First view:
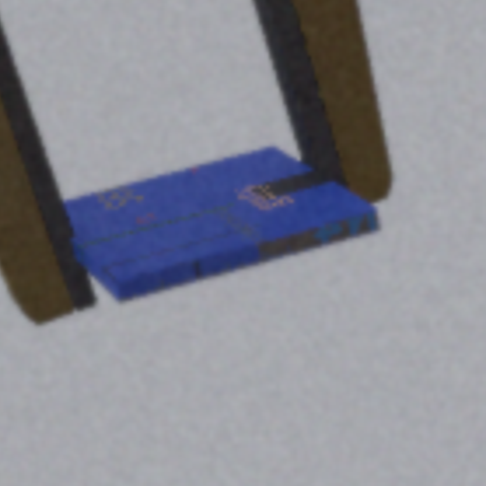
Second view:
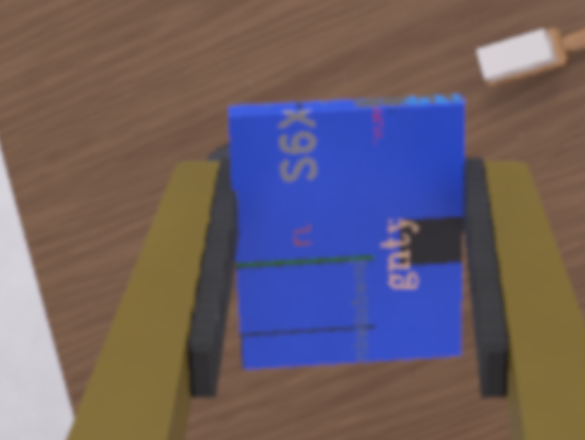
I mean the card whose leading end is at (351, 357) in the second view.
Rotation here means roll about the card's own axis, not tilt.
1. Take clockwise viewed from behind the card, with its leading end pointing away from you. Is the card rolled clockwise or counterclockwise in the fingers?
Counterclockwise
